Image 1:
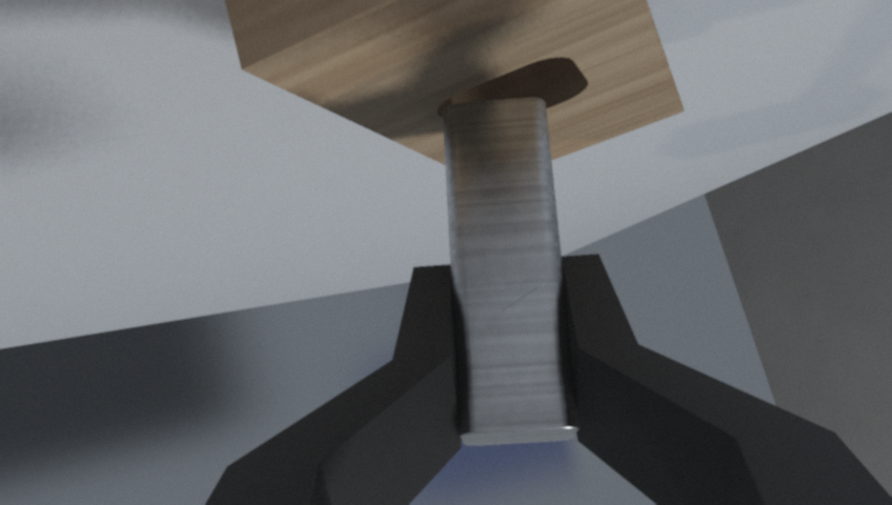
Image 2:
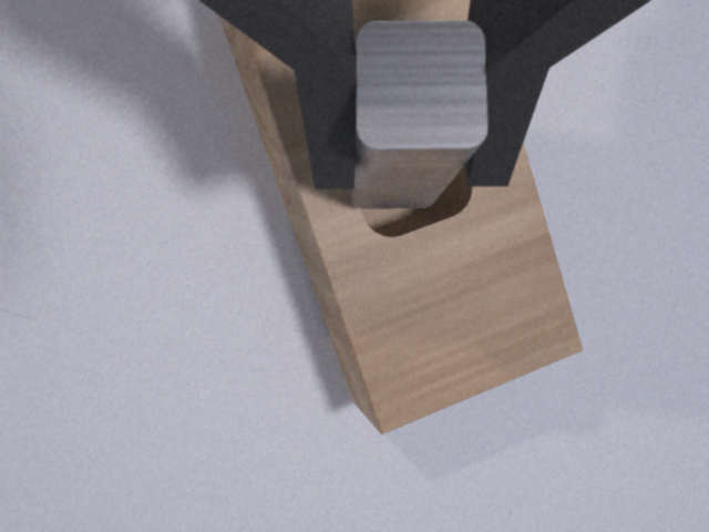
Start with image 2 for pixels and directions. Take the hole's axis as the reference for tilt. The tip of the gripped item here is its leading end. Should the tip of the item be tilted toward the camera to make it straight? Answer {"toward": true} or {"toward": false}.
{"toward": true}
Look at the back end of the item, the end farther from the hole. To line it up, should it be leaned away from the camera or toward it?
Away
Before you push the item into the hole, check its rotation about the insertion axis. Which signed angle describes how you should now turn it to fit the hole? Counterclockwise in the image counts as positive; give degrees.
+19°
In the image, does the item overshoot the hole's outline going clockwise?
Yes.
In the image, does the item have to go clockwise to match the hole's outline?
No.
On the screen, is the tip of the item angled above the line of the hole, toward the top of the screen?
No
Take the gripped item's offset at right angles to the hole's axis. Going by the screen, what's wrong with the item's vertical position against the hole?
It's high
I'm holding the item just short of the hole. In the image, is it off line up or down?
up
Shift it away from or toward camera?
Away
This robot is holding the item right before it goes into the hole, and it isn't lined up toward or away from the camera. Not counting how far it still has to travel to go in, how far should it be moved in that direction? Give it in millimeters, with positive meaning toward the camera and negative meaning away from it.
-5 mm
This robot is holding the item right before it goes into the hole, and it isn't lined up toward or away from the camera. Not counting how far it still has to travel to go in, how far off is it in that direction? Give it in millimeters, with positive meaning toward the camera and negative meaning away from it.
+5 mm
